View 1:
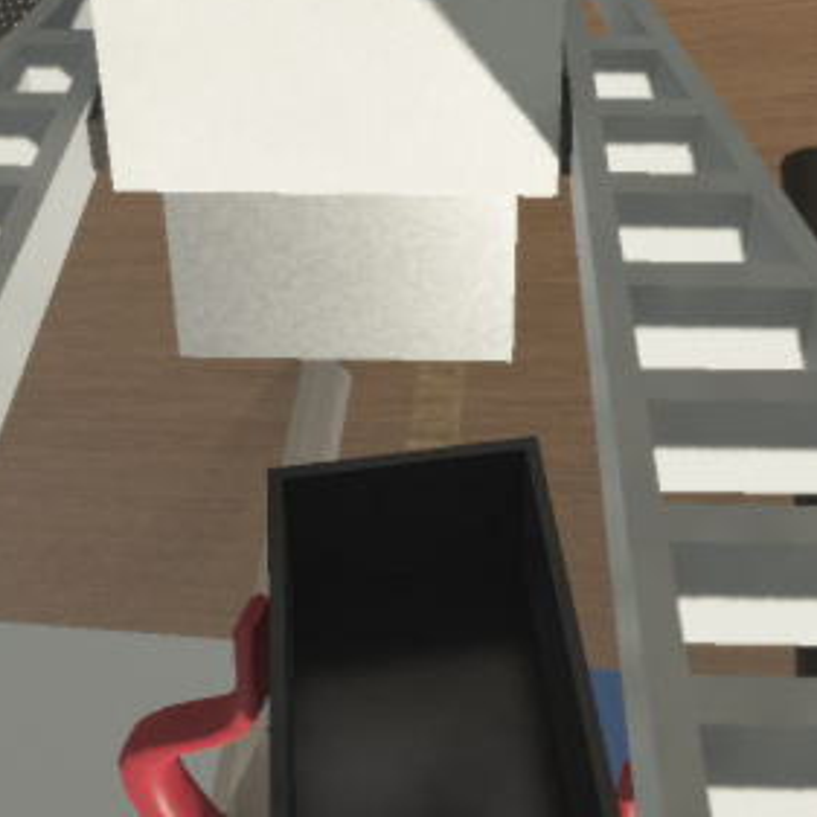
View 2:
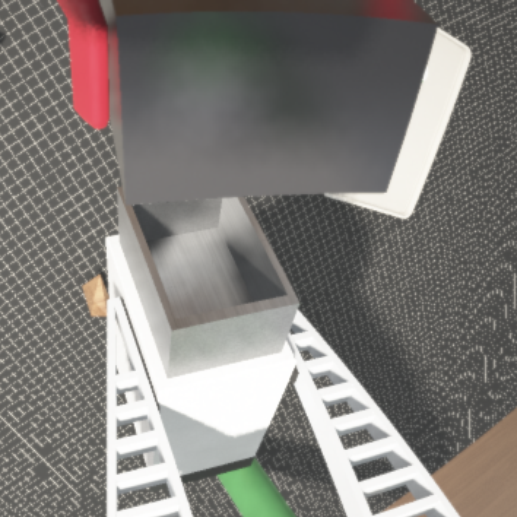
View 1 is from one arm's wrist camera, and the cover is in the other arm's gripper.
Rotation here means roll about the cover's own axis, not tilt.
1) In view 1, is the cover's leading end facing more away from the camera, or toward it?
Toward
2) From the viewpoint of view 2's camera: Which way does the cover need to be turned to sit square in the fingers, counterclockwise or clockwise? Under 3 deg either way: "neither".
Counterclockwise
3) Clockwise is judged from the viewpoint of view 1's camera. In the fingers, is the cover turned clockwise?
No
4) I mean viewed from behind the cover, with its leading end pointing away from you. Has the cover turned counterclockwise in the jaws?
No
